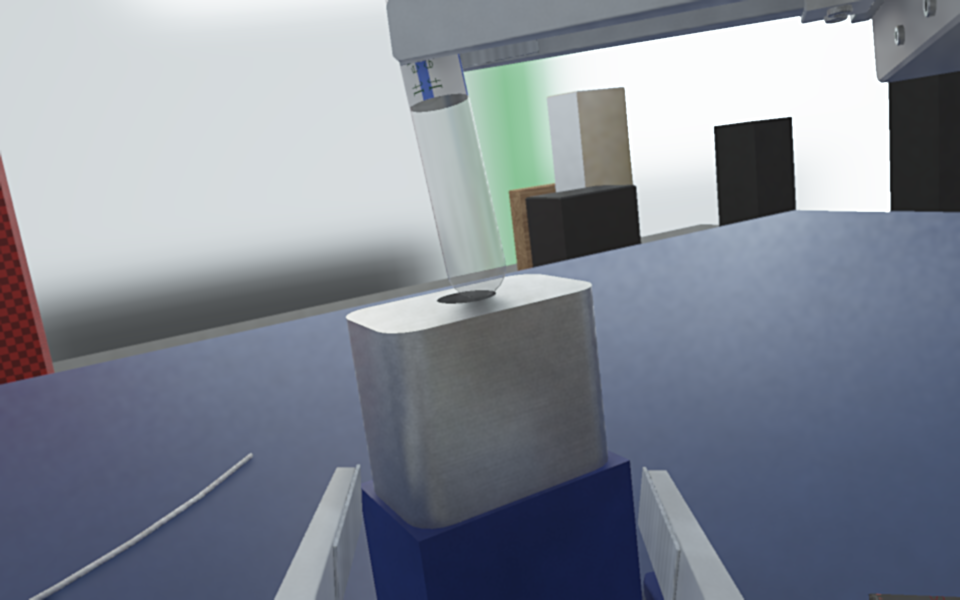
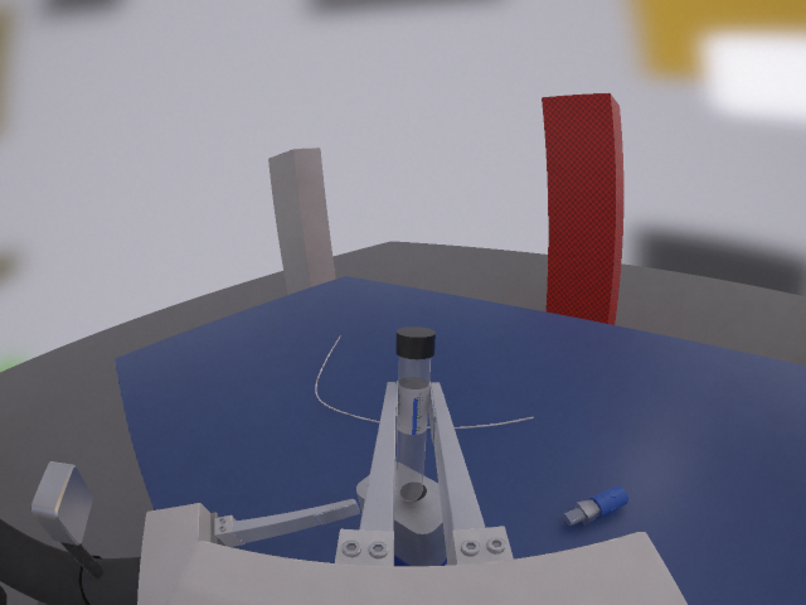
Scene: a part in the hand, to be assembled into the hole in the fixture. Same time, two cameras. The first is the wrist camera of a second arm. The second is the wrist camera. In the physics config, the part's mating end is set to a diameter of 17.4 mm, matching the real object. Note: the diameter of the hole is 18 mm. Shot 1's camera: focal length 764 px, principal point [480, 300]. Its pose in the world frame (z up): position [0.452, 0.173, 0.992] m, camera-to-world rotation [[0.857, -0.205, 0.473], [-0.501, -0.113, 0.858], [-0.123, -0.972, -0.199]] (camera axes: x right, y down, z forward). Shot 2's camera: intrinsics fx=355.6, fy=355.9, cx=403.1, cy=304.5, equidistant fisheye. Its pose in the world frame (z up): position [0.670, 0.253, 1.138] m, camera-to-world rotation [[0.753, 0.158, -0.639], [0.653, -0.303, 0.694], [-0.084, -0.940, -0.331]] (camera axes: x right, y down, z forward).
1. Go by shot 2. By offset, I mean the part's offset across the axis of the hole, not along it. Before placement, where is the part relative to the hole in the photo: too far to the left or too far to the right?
It's too far to the left.
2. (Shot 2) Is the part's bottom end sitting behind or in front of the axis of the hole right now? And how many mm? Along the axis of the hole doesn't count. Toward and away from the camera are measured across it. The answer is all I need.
6.0 mm in front
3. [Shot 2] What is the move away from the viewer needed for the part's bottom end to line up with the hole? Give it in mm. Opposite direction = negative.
+6.0
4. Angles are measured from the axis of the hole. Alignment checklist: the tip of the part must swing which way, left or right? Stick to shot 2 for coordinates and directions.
right
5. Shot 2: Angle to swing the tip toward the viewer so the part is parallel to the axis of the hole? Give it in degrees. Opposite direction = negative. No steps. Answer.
-8
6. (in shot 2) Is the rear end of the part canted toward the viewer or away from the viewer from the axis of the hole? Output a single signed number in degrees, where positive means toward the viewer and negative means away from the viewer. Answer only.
-8
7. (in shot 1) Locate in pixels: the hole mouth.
[466, 296]
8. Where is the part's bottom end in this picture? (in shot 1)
[482, 296]
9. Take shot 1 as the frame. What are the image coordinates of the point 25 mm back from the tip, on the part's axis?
[463, 212]
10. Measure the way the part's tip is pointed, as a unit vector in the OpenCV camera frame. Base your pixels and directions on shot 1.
[0.22, 0.97, 0.04]
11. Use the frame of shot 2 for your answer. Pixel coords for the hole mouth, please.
[413, 491]
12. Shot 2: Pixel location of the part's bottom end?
[408, 498]
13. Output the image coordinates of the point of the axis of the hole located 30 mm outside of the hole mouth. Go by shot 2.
[410, 461]
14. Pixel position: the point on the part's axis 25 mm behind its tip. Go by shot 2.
[410, 469]
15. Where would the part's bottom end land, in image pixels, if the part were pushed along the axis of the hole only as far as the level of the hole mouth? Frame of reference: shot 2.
[408, 498]
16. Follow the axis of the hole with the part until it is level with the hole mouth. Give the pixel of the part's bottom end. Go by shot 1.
[482, 298]
